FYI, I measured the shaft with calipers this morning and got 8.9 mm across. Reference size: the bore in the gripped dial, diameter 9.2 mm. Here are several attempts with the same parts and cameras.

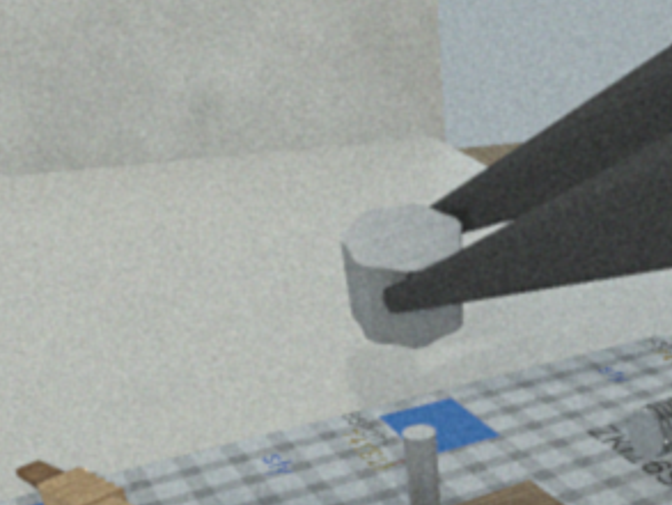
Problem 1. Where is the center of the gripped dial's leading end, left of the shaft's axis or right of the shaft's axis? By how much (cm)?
0.0 cm
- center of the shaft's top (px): [419, 432]
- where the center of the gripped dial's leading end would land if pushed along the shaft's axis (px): [419, 426]
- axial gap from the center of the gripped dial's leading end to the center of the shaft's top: 3.2 cm

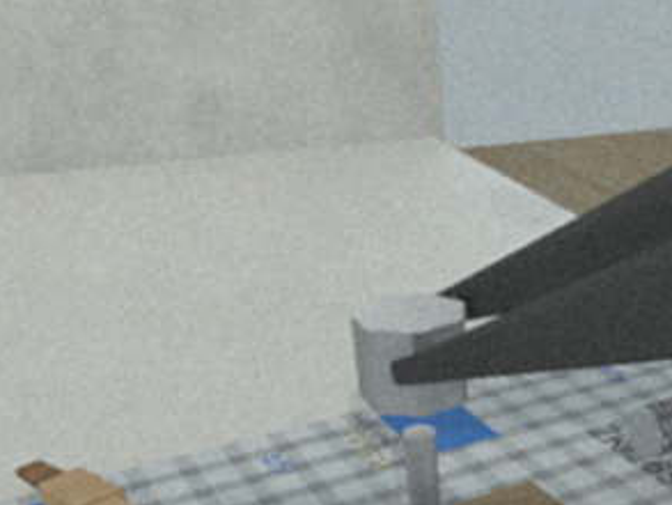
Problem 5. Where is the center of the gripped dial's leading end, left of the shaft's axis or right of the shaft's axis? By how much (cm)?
0.0 cm
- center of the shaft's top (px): [419, 432]
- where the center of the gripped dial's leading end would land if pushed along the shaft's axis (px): [419, 432]
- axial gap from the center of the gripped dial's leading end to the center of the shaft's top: 1.1 cm

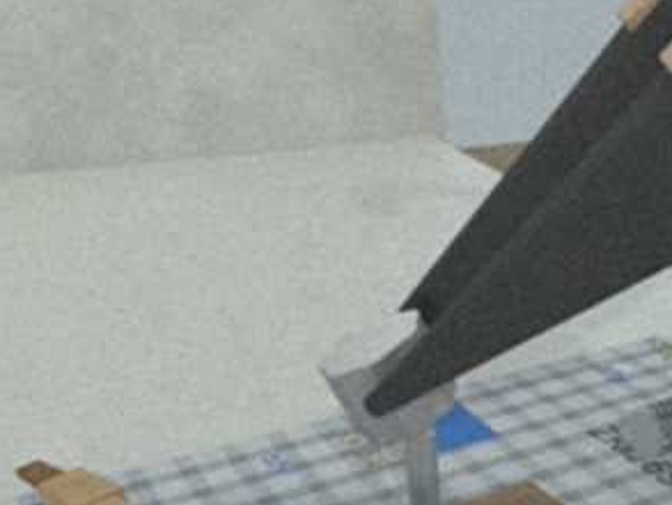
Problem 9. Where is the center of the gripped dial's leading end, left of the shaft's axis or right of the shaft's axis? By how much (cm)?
left, 0.2 cm
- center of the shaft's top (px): [419, 432]
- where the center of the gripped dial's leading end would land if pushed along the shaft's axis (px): [412, 435]
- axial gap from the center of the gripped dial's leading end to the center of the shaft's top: 0.7 cm

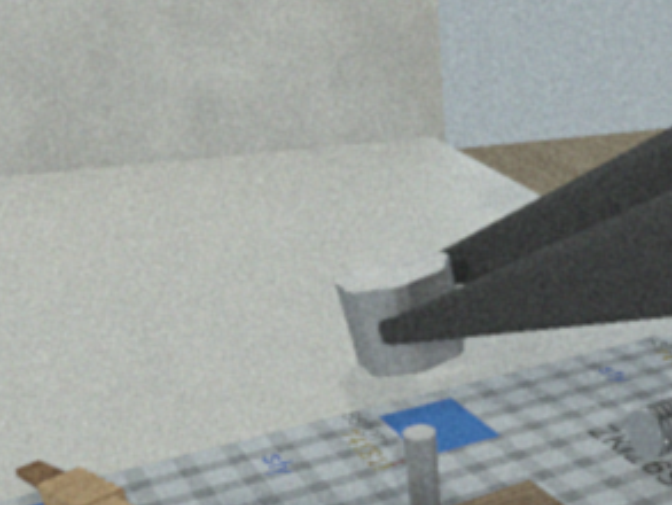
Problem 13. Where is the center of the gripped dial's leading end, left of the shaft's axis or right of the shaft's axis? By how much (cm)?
0.0 cm
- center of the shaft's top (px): [419, 432]
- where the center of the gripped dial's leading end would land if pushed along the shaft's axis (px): [420, 426]
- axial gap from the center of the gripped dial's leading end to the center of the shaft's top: 2.1 cm

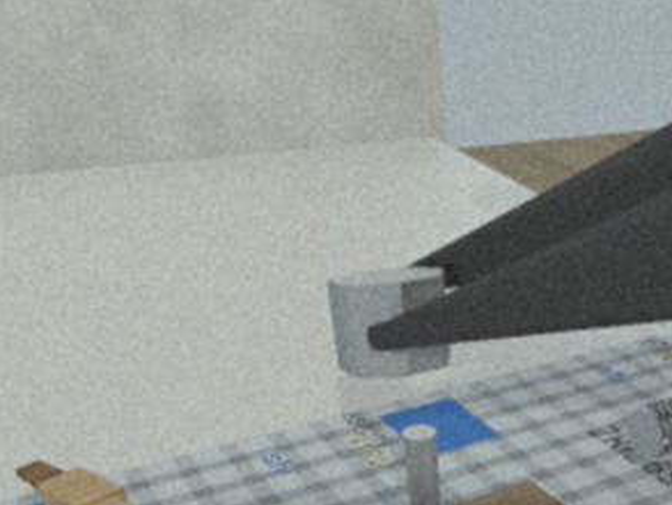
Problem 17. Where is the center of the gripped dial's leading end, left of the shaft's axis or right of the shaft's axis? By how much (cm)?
left, 0.4 cm
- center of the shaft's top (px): [419, 432]
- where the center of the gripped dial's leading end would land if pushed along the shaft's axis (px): [403, 436]
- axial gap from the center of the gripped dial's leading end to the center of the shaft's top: 2.1 cm

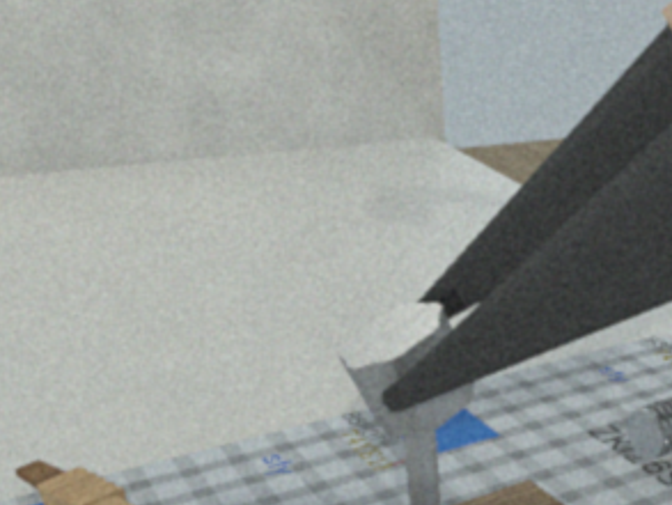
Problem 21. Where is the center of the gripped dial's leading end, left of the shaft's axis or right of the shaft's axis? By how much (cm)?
right, 0.3 cm
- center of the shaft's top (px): [419, 432]
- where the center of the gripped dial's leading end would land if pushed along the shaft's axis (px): [429, 432]
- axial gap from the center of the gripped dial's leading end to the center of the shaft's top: 0.8 cm

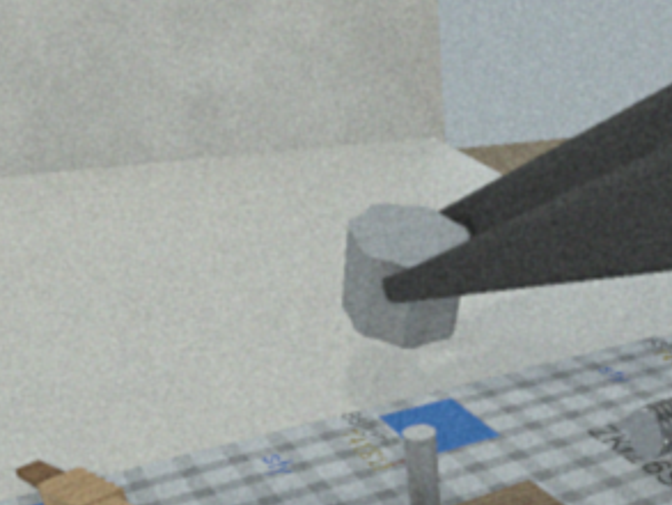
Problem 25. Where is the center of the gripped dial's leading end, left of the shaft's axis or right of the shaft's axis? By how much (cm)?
left, 0.2 cm
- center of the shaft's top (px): [419, 432]
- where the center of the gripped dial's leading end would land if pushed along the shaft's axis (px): [411, 431]
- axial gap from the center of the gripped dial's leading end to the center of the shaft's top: 3.3 cm

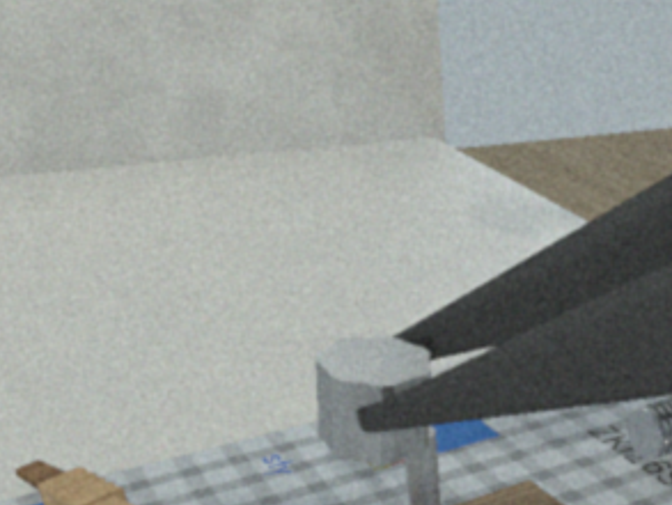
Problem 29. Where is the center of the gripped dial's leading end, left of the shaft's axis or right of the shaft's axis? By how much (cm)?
left, 1.2 cm
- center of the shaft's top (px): [419, 432]
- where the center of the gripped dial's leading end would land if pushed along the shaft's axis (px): [375, 443]
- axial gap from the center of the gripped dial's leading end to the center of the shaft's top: 0.2 cm
